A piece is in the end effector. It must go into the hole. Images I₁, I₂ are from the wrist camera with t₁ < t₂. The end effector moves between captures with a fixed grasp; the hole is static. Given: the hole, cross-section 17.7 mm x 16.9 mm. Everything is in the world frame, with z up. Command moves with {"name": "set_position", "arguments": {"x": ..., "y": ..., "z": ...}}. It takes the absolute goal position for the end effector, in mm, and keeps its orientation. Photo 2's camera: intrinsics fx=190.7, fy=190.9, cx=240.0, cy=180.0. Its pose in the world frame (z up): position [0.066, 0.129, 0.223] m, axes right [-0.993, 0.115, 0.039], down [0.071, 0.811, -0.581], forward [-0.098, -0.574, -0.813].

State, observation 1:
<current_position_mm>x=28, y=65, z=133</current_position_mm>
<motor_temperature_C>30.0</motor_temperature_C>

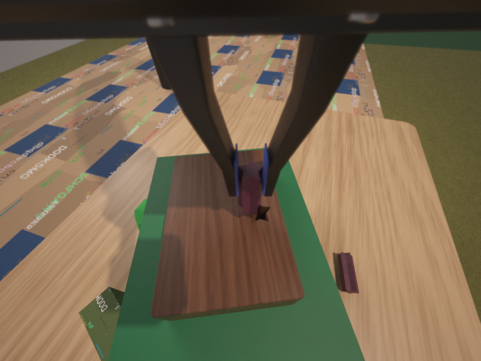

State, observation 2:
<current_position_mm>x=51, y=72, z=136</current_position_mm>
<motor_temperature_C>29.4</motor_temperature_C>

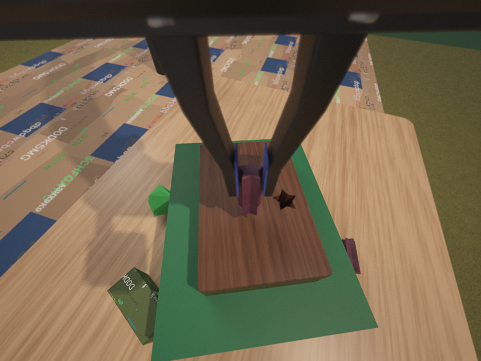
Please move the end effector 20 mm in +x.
{"name": "set_position", "arguments": {"x": 71, "y": 72, "z": 136}}
